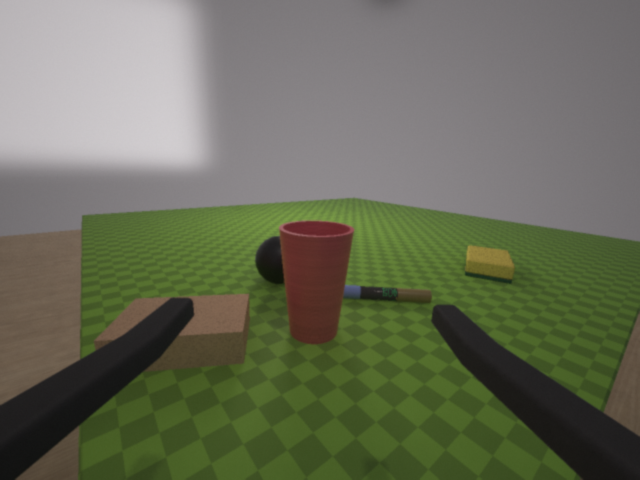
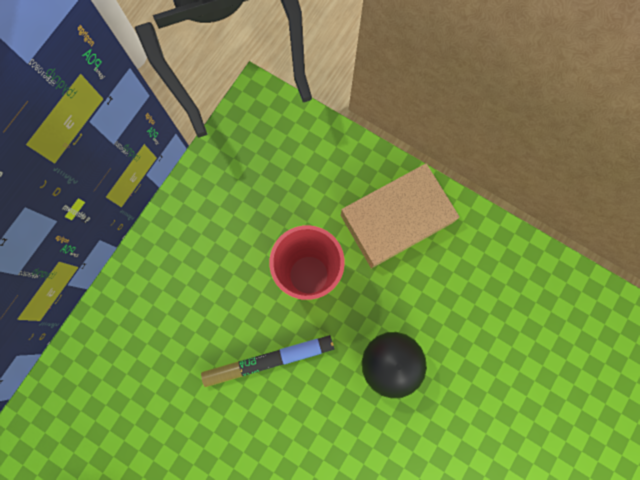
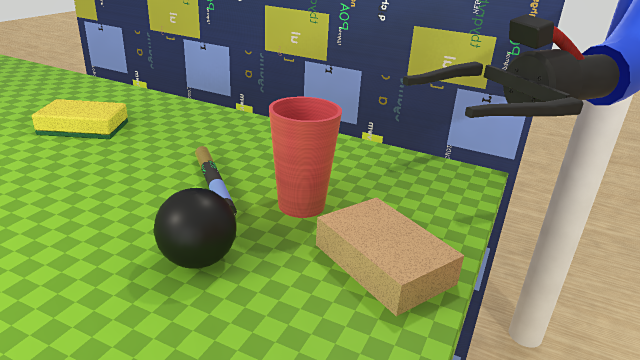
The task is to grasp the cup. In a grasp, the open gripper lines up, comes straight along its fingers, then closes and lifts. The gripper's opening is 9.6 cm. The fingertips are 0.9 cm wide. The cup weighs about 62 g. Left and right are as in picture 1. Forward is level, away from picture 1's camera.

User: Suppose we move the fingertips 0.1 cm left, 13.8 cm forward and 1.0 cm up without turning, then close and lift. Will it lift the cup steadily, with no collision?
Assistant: No.

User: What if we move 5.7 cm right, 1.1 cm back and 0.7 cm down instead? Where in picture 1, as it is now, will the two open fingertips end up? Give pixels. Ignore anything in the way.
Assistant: (335, 343) and (589, 349)

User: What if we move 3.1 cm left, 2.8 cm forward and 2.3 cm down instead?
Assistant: (159, 321) and (346, 326)

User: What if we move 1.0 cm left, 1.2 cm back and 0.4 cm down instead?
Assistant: (152, 333) and (414, 340)

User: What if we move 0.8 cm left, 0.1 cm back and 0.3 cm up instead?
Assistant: (173, 302) and (415, 308)

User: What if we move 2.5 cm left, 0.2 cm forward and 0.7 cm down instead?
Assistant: (136, 320) and (367, 326)

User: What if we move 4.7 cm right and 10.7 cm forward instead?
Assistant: (315, 241) and (440, 245)

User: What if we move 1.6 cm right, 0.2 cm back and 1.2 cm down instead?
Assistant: (232, 338) and (468, 344)
